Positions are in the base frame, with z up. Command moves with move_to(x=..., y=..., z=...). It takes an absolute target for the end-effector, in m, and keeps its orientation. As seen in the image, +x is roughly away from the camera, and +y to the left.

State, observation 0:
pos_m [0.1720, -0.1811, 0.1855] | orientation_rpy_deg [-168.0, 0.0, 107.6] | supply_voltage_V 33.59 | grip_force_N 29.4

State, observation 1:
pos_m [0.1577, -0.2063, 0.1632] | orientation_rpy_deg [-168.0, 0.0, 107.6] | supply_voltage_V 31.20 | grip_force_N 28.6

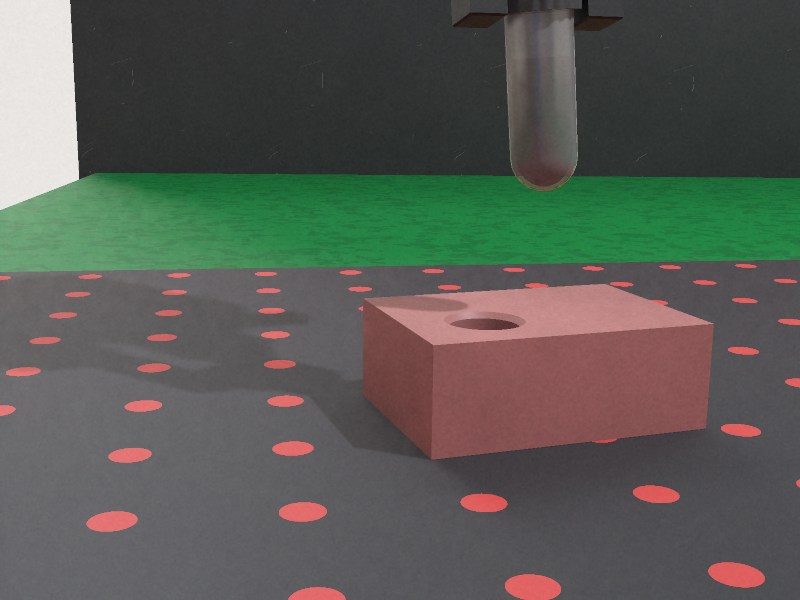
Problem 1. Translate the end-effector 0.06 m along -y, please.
move_to(x=0.1577, y=-0.2663, z=0.1632)

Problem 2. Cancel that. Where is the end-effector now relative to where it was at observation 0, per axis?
[-0.0143, -0.0252, -0.0223]
